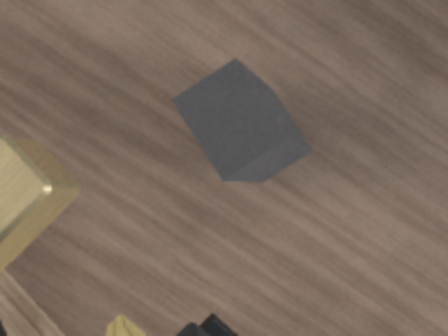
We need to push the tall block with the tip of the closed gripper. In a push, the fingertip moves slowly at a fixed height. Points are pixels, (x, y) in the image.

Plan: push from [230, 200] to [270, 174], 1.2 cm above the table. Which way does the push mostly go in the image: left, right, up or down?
right

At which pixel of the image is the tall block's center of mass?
[251, 128]

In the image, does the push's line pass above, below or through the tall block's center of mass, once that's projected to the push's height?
Below it

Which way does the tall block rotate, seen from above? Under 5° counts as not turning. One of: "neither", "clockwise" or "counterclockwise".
counterclockwise
